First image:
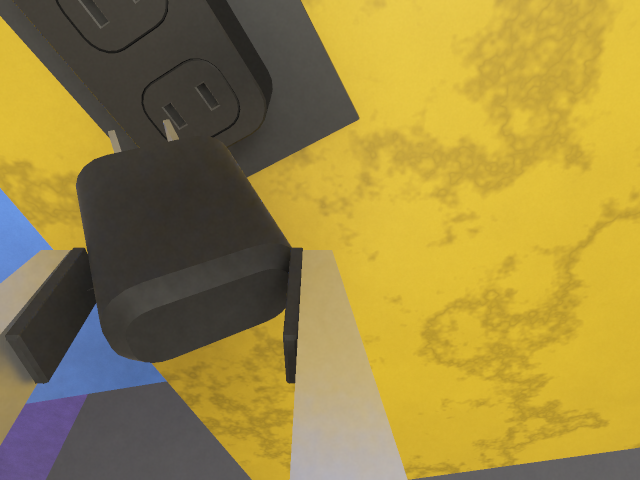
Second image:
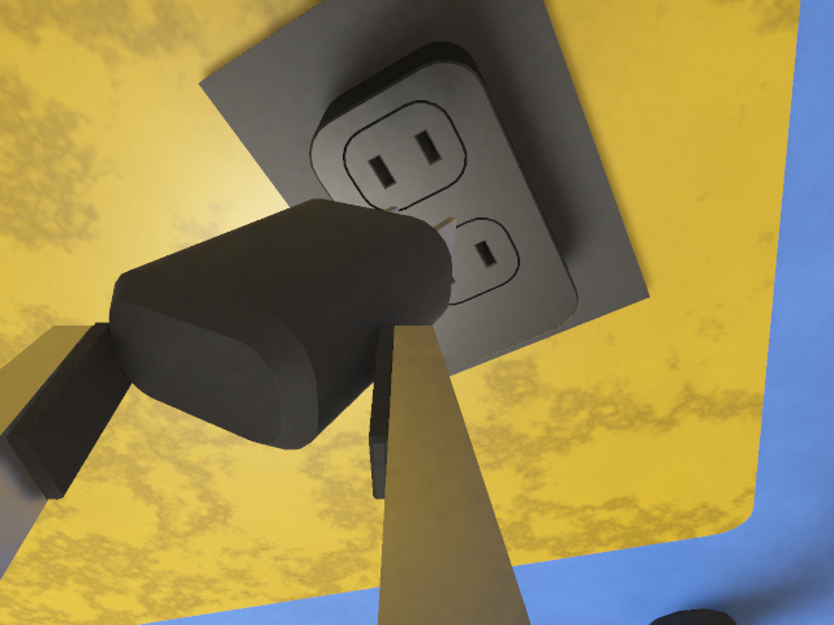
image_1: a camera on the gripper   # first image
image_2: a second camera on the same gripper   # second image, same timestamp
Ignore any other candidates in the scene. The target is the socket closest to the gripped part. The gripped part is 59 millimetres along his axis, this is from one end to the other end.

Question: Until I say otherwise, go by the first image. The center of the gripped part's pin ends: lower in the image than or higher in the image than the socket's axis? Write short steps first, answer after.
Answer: Leading end at x=142, y=135, socket at x=191, y=106
Gap along the axis ≈ 29.5 mm
Pushed straight in, it lands at x=175, y=97
Its miss has a component of 9.2 px up in the image
Scale that way ≈ 3.34 px/mm
Offset = 9.2 / 3.34 = 2.8 mm
Answer: higher

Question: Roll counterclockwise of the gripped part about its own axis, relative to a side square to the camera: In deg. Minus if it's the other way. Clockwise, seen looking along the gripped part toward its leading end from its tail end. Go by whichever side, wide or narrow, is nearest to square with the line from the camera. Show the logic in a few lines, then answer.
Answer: Across its leading end, its midline runs from x=111, y=142 to x=171, y=129
Square to the camera, that would run from x=112, y=144 to x=170, y=127
So it's rolled about 5° clockwise
Answer: -5

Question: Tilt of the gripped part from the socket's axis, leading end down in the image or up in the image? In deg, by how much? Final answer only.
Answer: up, 8°

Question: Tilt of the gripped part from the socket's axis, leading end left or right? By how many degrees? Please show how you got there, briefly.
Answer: Leading end at x=142, y=135
50 mm back along its center line: x=199, y=275
If it were straight, that would be at x=30, y=267
The difference has a component of 141.7 px right
At about 6.2 px/mm, that's 141.7 / 6.2 = 22.9 mm
Its tail end leans asin(22.9 / 50) = 27° that way, so its leading end points left
Answer: left, 27°

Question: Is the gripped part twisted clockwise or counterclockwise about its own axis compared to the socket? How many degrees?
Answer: clockwise, 29°

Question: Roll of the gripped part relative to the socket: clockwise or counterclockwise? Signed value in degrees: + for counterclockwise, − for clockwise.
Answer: -29

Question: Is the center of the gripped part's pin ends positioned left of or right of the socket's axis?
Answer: left

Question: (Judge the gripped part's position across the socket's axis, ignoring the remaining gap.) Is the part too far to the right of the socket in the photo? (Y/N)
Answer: N
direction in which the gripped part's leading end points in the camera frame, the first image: [-0.46, -0.63, 0.62]
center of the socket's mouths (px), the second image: x=404, y=159
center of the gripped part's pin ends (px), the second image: x=423, y=226
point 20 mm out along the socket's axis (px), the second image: x=403, y=194
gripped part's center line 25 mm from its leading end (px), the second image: x=355, y=269
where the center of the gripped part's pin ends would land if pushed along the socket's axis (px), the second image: x=422, y=170

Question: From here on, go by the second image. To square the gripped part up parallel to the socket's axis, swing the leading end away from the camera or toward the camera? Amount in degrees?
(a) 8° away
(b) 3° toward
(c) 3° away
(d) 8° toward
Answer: d

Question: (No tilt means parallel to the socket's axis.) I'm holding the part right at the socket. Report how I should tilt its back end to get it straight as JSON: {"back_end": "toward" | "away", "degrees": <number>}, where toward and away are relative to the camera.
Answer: {"back_end": "away", "degrees": 8}
